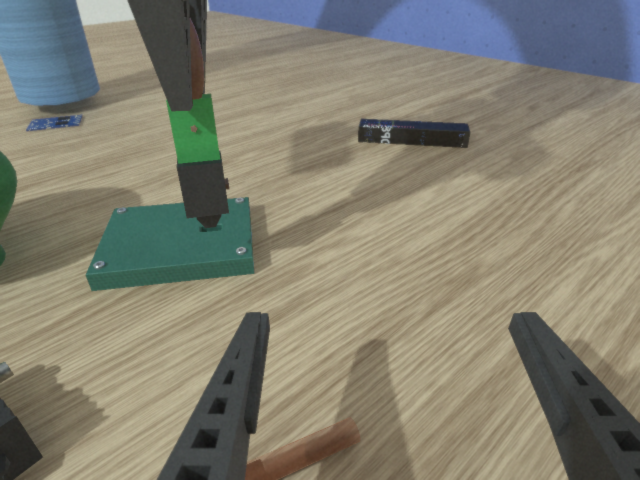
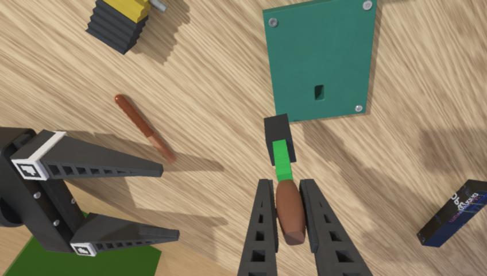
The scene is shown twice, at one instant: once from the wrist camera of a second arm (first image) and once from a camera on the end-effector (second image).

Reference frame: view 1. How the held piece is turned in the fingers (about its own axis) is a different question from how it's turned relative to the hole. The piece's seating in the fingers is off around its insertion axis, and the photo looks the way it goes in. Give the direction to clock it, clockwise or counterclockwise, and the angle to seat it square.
clockwise, 14°
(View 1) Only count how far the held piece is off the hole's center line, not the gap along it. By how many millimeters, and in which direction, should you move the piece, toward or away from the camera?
32 mm away from the camera
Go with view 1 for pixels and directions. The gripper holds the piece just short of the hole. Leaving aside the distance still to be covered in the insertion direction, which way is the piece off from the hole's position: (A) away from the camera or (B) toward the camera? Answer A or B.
B
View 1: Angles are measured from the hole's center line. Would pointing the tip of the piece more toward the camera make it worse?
Yes
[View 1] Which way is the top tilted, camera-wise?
Away from the camera.
